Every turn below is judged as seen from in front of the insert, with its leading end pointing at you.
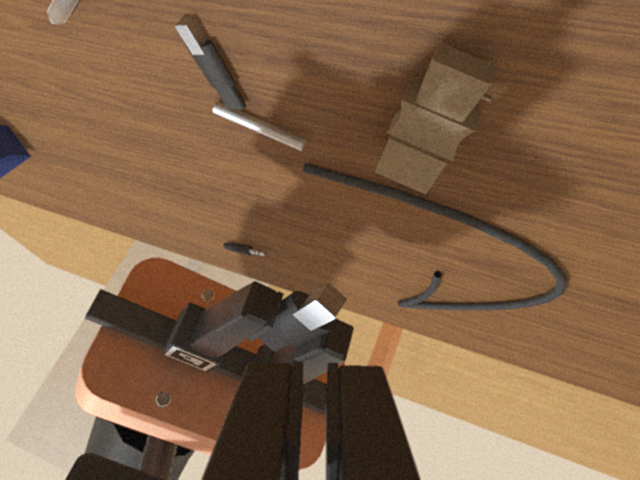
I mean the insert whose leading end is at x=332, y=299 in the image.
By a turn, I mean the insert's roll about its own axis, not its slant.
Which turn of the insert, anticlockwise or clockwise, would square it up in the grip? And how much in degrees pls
Anticlockwise, 18 degrees
